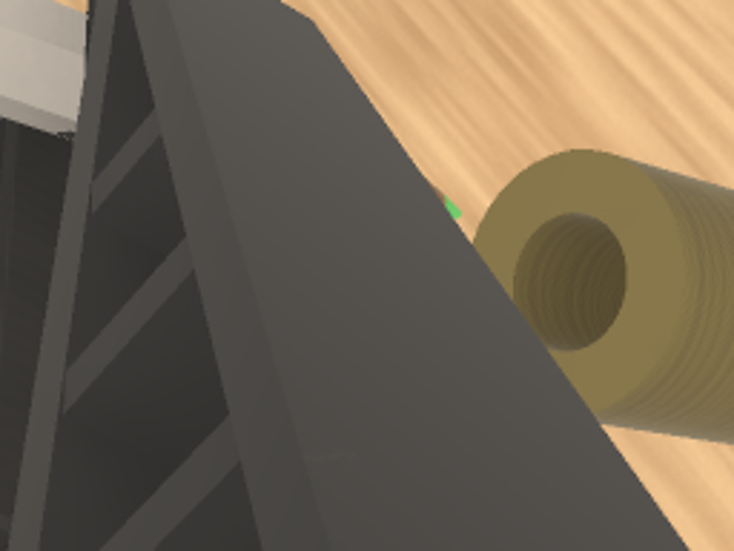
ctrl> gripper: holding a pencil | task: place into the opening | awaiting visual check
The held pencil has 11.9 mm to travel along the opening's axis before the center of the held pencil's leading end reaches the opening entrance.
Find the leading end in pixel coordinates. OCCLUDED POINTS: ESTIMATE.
(456, 213)
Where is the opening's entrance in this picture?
(568, 281)
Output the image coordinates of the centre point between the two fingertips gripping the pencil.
(140, 76)
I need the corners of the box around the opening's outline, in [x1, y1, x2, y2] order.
[513, 212, 626, 351]
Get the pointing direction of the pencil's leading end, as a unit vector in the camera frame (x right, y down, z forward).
[0.73, 0.25, 0.63]
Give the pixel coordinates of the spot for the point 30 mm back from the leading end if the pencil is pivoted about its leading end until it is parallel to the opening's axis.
(119, 131)
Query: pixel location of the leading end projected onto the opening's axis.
(458, 257)
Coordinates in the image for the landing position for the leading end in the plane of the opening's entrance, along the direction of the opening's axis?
(566, 240)
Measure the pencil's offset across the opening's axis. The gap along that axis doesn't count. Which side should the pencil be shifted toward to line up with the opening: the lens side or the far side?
the lens side
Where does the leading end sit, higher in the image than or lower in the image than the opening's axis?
higher
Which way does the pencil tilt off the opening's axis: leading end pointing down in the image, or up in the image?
down
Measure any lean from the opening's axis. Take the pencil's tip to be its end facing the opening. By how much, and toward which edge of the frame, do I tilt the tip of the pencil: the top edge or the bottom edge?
4.1° toward the top edge
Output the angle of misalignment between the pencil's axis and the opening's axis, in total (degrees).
4.1°
